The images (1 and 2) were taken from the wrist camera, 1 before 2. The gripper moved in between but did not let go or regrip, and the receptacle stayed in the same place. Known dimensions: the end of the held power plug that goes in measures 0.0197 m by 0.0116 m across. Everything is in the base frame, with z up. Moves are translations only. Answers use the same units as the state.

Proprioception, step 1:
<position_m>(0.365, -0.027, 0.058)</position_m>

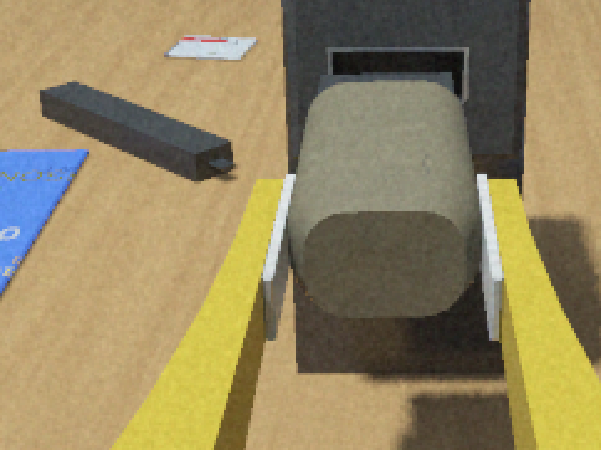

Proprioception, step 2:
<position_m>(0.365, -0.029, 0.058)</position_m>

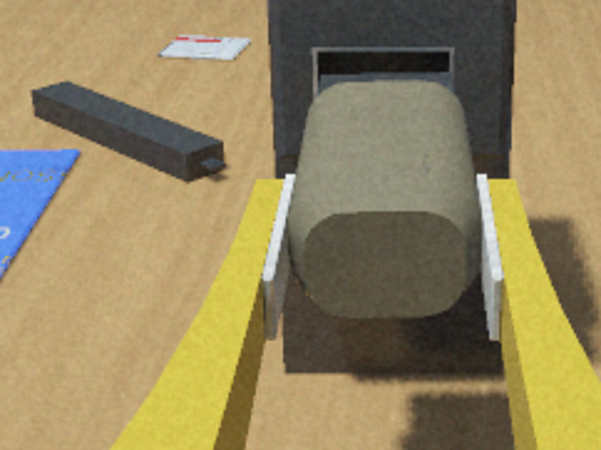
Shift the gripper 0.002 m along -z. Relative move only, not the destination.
(0.000, 0.000, -0.002)
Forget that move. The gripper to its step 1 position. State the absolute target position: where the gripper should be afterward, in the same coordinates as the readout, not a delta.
(0.365, -0.027, 0.058)
